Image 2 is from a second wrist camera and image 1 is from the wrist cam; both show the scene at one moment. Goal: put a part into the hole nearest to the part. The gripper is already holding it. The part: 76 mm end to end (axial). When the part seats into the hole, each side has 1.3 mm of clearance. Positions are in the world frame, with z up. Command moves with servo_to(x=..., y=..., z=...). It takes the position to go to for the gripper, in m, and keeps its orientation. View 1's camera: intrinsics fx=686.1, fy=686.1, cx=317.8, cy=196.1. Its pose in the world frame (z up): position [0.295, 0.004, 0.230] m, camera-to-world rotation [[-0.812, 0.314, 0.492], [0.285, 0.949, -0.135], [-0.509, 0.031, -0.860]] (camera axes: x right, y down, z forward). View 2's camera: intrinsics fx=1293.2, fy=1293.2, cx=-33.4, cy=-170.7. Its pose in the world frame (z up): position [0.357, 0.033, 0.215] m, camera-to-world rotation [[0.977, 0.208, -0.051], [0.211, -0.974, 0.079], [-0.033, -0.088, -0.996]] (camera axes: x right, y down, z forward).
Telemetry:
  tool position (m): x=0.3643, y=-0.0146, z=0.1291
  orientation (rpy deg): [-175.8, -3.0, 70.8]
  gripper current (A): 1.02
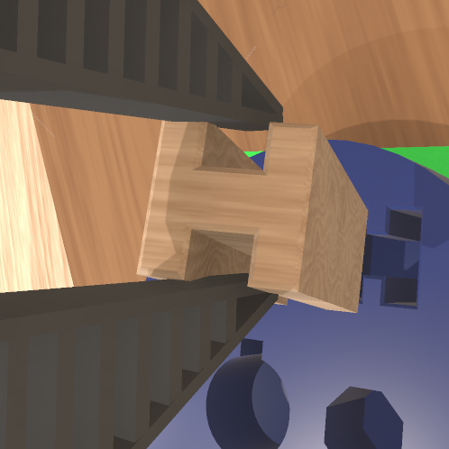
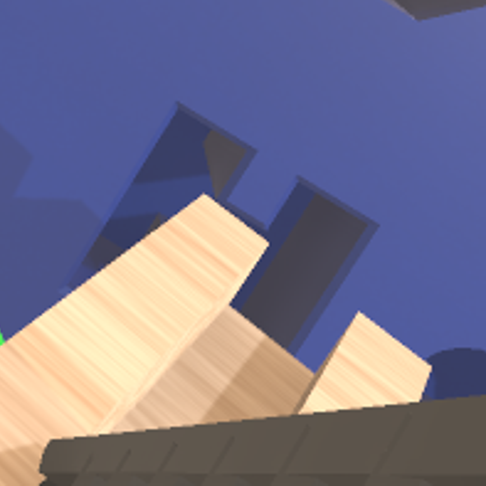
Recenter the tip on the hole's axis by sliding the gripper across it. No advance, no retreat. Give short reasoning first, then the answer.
Now at x=0.3643, y=-0.0146, z=0.1291
Move by x=0.0005, y=-0.0031, z=-0.0005
x: 0.3643 + 0.0005 = 0.3648
y: -0.0146 - 0.0031 = -0.0177
z: 0.1291 - 0.0005 = 0.1286
=> servo_to(x=0.3648, y=-0.0177, z=0.1286)
